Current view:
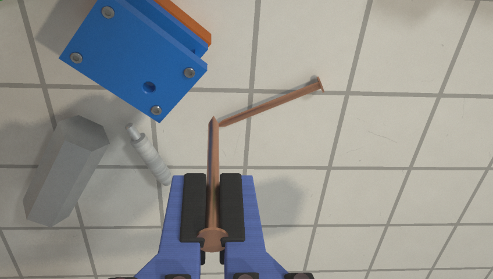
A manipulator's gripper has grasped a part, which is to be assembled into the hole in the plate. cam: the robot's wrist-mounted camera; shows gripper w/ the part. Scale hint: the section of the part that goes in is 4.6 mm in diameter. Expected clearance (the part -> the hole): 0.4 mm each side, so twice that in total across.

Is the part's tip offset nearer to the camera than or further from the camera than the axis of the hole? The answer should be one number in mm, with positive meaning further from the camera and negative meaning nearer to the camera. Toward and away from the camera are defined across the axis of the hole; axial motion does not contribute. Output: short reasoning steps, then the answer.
Tip at (213, 116), hole at (148, 87)
Gap along the axis ≈ 12.3 mm
Pushed straight in, it lands at (213, 102)
Its miss has a component of 4.2 px further from the camera
Scale that way ≈ 1.91 px/mm
Offset = 4.2 / 1.91 = 2.2 mm
Final answer: 2.2
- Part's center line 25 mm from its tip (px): (213, 150)
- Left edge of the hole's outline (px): (142, 86)
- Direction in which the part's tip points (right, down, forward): [-0.07, -0.58, 0.81]
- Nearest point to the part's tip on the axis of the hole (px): (144, 101)
